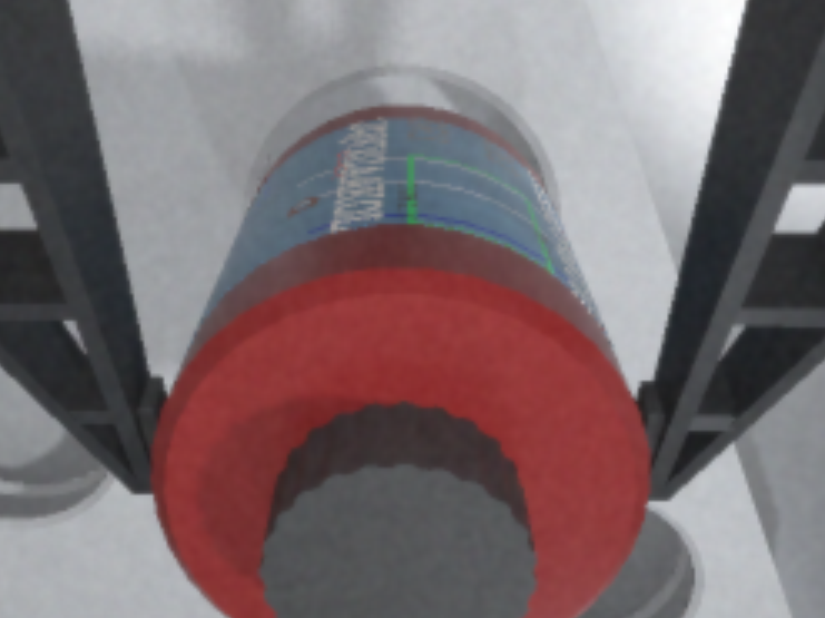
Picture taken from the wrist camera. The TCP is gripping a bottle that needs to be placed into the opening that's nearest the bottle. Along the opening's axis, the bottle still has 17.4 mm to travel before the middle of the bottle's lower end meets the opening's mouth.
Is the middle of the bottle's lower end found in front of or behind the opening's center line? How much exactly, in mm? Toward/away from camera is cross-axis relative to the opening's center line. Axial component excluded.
0.0 mm
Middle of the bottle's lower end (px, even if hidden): (400, 265)
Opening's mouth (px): (400, 232)
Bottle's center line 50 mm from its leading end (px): (399, 402)
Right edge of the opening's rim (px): (550, 233)
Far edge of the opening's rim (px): (399, 365)
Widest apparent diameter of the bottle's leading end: 295 px
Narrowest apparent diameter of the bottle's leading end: 278 px
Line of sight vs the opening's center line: 20 degrees
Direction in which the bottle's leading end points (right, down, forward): [0.03, -0.52, 0.85]
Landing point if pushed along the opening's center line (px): (400, 232)
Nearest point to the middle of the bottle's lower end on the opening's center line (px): (400, 265)
